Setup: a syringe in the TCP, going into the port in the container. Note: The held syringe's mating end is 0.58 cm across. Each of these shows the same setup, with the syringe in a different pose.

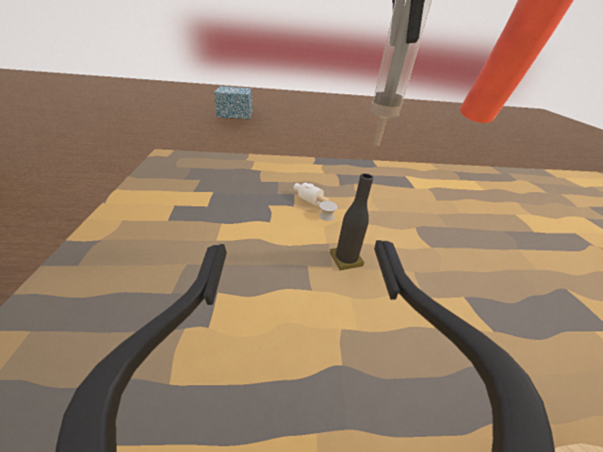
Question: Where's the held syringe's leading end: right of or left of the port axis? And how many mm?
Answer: 1.2 mm right
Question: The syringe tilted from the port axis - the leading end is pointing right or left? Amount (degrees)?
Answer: 0°
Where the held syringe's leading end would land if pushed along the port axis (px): (368, 176)

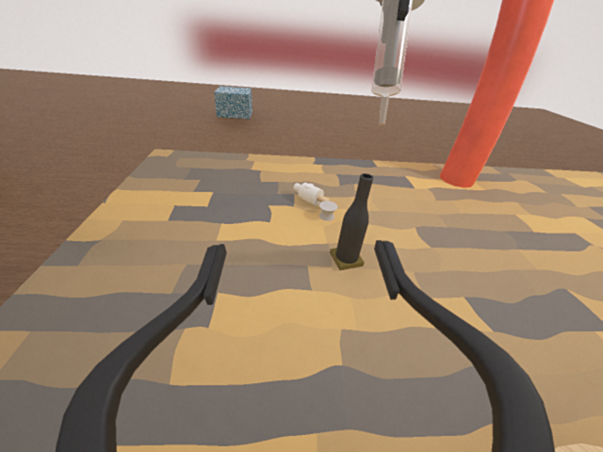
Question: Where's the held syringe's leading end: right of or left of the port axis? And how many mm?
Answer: 1.2 mm right
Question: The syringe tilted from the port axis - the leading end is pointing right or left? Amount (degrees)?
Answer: 7° right
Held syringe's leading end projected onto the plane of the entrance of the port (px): (367, 178)

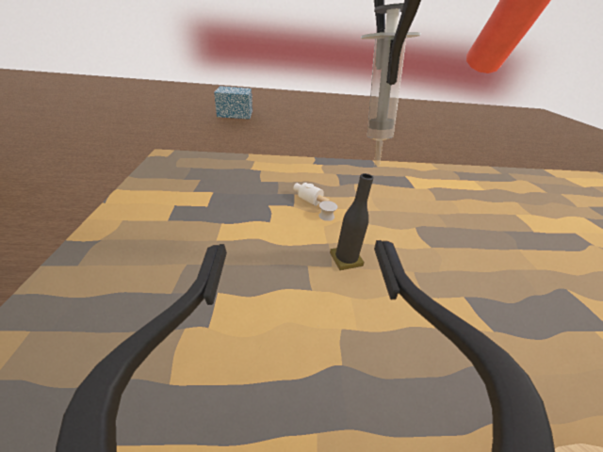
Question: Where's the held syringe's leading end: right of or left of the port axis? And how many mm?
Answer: 5.9 mm right
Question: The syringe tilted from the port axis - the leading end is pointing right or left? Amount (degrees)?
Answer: 9° right
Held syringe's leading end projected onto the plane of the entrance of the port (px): (374, 173)

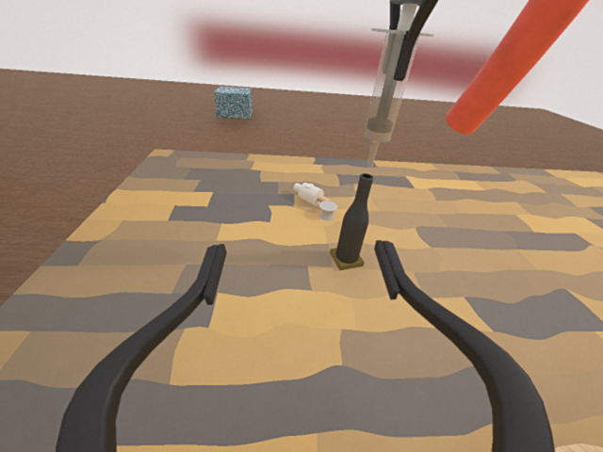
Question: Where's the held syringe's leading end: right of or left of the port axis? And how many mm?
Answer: 0.0 mm
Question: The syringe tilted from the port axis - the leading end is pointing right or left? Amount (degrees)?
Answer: 0°
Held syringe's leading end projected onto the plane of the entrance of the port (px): (367, 176)

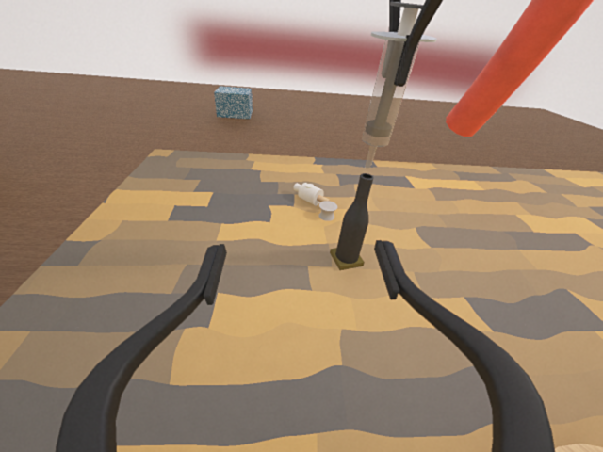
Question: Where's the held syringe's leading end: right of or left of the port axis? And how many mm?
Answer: 1.3 mm left
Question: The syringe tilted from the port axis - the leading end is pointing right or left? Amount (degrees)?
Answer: 1° left
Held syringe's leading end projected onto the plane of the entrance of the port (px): (365, 176)

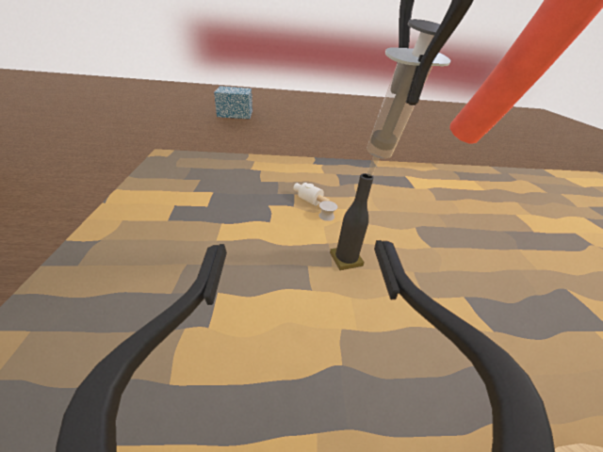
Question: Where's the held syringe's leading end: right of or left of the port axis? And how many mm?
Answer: 1.7 mm right
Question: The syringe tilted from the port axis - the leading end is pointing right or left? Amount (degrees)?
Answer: 7° left
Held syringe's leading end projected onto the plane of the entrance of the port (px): (369, 175)

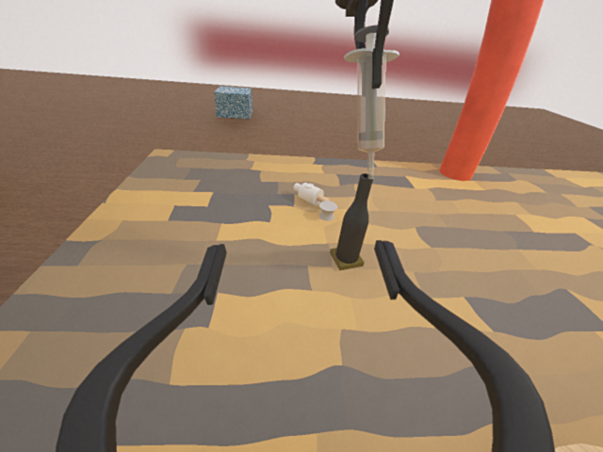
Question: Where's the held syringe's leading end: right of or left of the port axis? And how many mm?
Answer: 3.5 mm right
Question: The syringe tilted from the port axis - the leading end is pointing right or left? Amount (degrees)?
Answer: 14° right
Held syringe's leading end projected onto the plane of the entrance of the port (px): (370, 179)

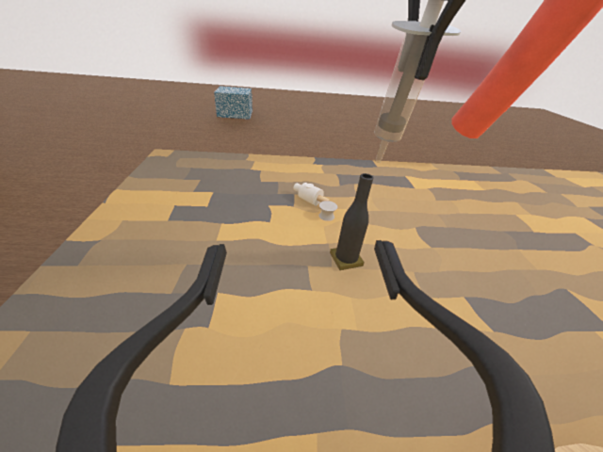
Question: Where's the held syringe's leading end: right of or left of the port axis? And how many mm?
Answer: 5.7 mm right
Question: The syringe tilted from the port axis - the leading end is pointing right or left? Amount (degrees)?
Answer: 4° left
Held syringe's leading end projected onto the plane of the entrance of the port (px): (373, 176)
